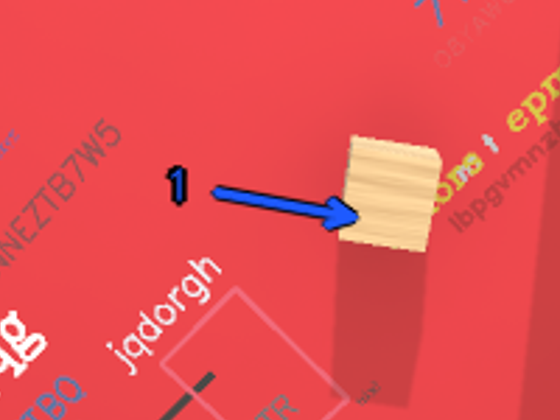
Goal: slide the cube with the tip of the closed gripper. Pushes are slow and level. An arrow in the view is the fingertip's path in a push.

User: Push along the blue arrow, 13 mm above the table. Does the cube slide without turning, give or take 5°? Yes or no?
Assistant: No
